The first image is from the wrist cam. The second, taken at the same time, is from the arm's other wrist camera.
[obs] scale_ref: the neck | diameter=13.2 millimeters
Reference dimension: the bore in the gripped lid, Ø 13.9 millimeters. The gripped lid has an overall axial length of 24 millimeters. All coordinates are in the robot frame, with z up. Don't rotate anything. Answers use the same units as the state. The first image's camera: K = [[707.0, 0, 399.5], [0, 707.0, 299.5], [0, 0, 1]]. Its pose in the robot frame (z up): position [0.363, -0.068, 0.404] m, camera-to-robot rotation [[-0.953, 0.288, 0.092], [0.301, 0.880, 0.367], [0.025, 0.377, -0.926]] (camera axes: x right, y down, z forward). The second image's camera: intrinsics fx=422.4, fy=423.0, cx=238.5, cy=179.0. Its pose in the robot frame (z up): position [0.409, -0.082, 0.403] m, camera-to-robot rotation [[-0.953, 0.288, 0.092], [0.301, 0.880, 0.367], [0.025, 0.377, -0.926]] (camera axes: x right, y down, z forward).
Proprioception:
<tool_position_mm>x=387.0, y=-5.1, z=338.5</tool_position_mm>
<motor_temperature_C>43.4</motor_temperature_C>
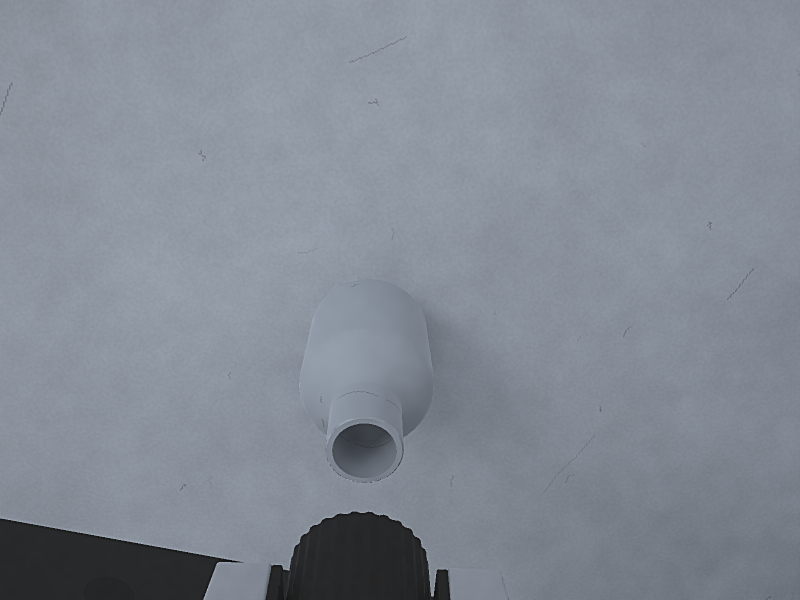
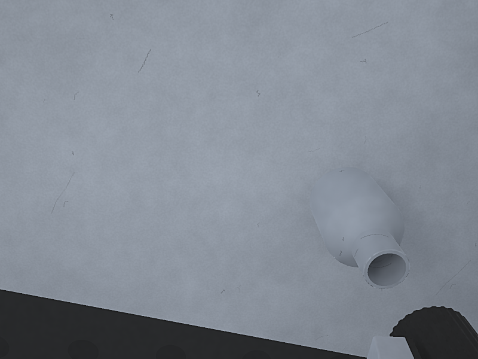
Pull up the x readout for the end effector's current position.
387.0 mm
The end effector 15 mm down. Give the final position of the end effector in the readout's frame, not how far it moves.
x=387.0, y=-5.1, z=323.5
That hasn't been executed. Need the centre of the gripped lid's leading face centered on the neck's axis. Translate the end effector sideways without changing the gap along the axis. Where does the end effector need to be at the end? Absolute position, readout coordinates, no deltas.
x=387.0, y=-5.0, z=338.5
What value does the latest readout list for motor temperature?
43.4 C
